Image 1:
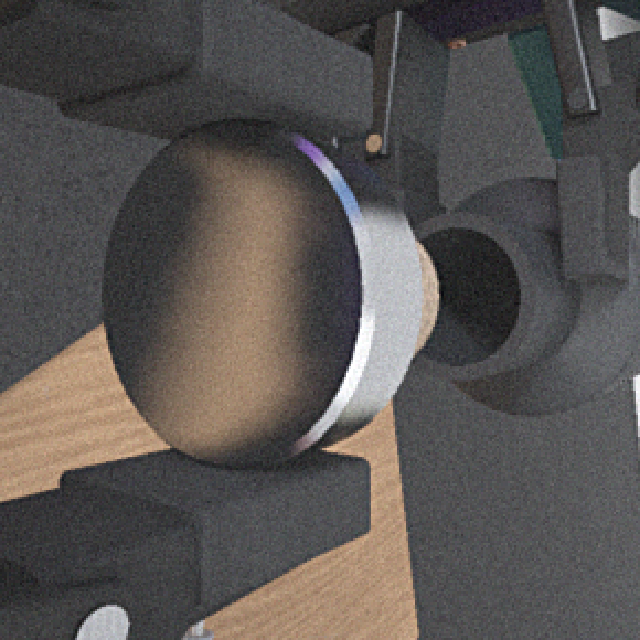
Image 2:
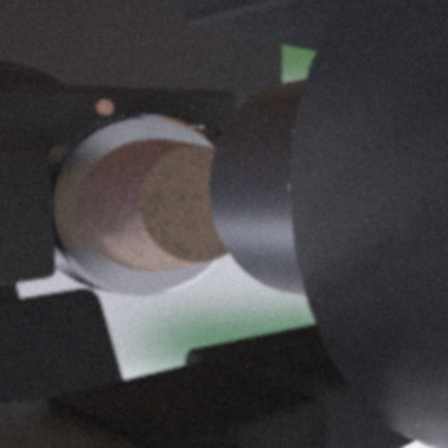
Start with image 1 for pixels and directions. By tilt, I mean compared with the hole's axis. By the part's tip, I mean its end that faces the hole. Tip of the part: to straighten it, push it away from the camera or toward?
Toward
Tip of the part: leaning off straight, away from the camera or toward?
Away
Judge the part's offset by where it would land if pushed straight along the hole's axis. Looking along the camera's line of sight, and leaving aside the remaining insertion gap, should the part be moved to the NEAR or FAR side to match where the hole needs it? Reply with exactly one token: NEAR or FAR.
FAR
